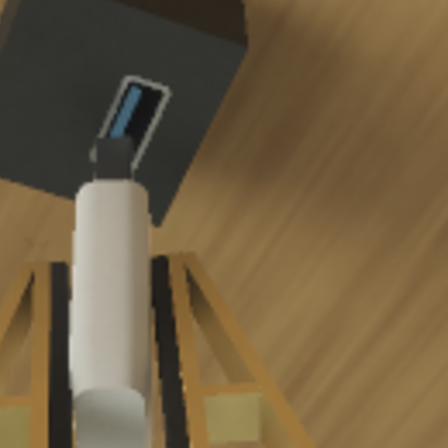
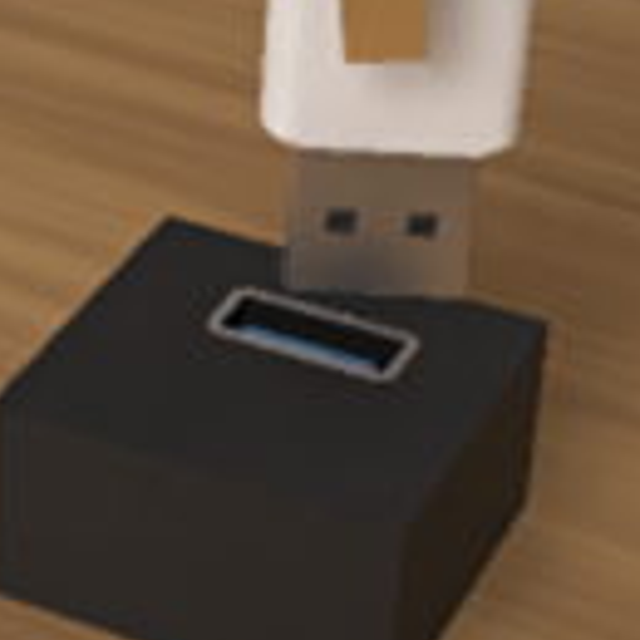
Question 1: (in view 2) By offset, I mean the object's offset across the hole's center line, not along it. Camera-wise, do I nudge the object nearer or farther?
farther
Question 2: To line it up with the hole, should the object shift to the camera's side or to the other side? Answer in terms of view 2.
the other side
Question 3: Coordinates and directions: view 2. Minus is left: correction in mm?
-3.8 mm
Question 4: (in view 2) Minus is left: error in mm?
3.8 mm
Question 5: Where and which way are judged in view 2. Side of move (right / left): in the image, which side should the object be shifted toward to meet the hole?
Left
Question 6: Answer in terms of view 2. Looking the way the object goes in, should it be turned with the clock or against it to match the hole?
With it
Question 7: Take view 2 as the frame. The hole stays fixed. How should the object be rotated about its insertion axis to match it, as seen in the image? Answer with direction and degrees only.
clockwise 23.2 degrees
